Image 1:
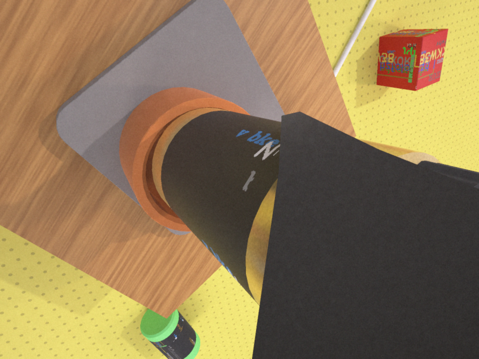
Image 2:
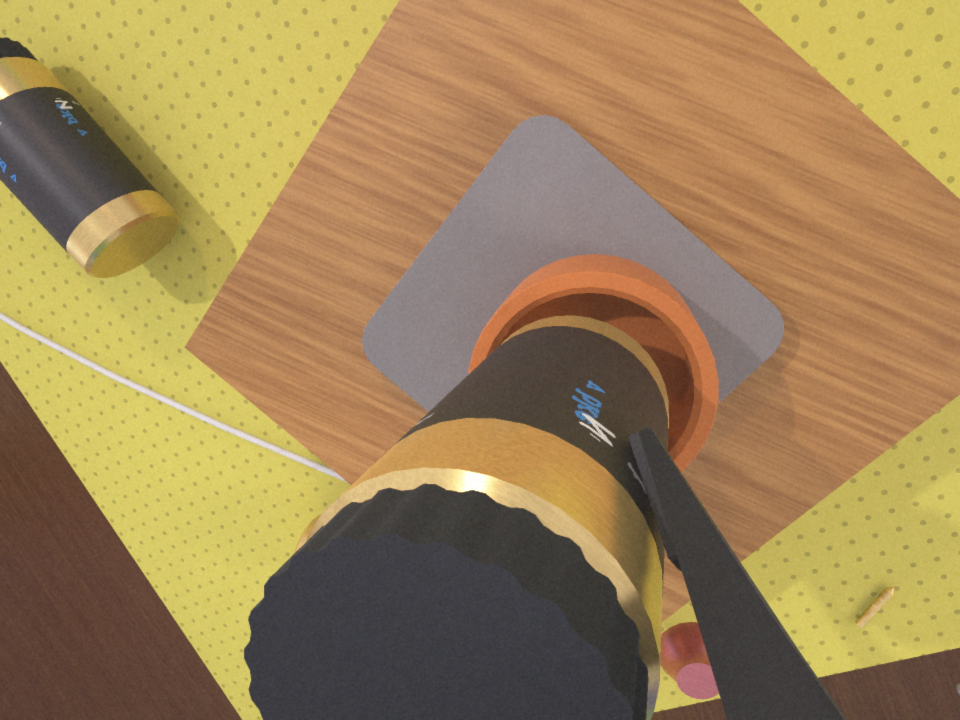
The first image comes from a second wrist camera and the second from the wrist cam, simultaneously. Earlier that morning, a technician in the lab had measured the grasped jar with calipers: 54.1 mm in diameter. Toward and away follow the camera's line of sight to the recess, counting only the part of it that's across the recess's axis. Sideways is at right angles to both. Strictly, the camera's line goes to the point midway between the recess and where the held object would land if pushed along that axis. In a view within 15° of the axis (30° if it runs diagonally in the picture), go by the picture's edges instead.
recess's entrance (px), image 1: (206, 170)
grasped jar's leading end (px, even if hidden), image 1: (205, 163)
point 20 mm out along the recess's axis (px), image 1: (223, 185)
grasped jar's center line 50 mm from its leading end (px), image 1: (264, 197)
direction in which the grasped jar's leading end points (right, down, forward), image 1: [-0.52, -0.29, 0.81]
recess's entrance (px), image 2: (587, 395)
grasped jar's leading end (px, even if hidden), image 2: (571, 405)
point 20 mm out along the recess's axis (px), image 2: (585, 421)
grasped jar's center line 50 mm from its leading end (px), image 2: (534, 485)
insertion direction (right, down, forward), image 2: [0.20, -0.29, 0.93]
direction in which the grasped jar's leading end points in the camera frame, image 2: [0.30, -0.27, 0.91]
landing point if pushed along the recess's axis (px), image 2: (572, 402)
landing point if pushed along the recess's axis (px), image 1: (203, 161)

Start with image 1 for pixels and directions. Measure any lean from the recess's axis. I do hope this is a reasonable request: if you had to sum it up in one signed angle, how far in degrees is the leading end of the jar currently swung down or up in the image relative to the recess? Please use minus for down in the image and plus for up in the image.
-5°

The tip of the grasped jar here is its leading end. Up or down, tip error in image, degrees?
Down 5°

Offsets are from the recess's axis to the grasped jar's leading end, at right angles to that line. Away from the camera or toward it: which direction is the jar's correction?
Away from the camera.

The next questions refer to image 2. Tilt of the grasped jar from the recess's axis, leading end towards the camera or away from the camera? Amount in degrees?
0°
